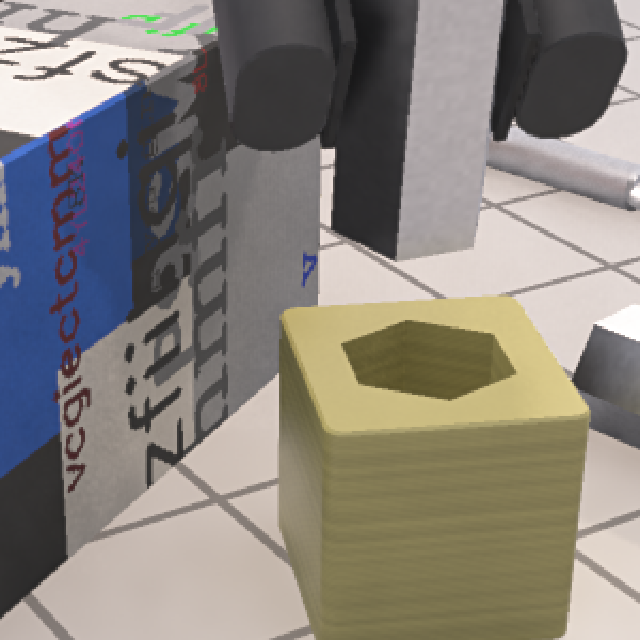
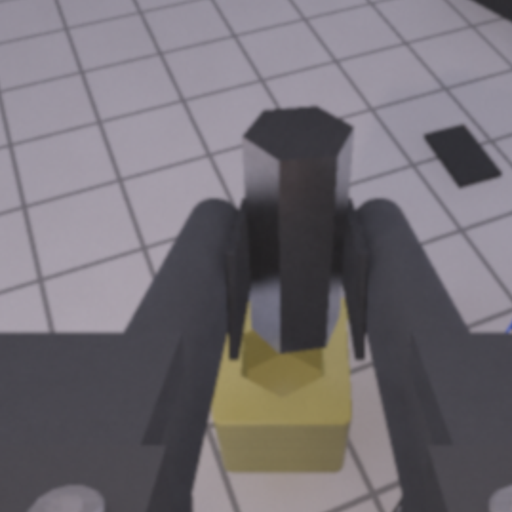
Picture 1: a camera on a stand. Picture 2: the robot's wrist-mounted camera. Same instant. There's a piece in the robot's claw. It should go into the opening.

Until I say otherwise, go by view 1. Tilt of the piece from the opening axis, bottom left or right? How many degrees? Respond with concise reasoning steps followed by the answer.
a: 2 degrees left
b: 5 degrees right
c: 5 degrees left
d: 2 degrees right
Bottom at (406, 216)
20 mm back along its center line: (421, 59)
If it were straight, that would be at (414, 44)
The difference has a component of 7.6 px right
At about 9.24 px/mm, that's 7.6 / 9.24 = 0.8 mm
Its back end leans asin(0.8 / 20) = 2° that way, so its bottom points left
So: a
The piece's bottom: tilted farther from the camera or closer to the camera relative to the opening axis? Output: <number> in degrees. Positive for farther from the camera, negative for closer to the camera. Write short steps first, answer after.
If it were straight, the piece would be seen about 68° from end-on
It's seen about 57° from end-on
Its back end leans 68 - 57 = 11° closer to the camera, so its bottom points farther from the camera
So: 11
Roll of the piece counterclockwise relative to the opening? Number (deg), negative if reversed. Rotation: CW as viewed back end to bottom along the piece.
-19
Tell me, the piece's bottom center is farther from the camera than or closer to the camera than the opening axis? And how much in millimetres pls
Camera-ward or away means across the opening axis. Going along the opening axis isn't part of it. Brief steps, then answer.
View 1: bottom at (406, 216), opening at (428, 358)
View 2: bottom at (295, 321), opening at (282, 354)
Let g be the gap along the axis, d the offset away from view 1's camera, and s the offset to the right in view 1
s ≈ -3.3 mm
In view 1 it looks 16.1 mm out along the axis: 0.9 g + 0.44 d = 16.1
In view 2 it looks 6.7 mm out along the axis: 0.49 g - 0.84 d + 0.25 s = 6.7
Solving: g = 17.3 mm, d = 1.1 mm
So: farther, 1.1 mm
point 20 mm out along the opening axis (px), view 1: (436, 200)
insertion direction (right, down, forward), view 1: [-0.01, 0.86, 0.51]
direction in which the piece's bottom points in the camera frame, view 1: [-0.03, 0.74, 0.67]
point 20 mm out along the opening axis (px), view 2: (281, 307)
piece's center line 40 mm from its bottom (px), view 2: (298, 158)
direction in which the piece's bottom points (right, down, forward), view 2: [-0.01, 0.76, 0.65]
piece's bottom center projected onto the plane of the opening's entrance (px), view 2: (295, 361)
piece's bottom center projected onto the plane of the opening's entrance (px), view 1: (400, 353)
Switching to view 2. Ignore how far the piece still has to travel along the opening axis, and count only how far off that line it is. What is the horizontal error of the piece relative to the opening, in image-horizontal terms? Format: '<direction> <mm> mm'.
right 2.9 mm
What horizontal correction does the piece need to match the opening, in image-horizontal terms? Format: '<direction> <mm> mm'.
left 2.9 mm
